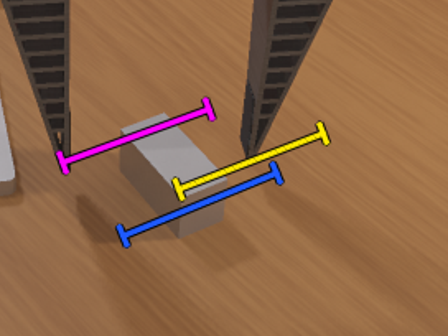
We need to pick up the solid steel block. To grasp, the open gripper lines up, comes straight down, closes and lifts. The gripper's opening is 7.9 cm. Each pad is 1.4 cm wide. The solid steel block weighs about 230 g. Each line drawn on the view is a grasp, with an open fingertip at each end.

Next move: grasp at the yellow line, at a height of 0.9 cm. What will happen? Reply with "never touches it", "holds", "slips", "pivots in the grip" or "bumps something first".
bumps something first
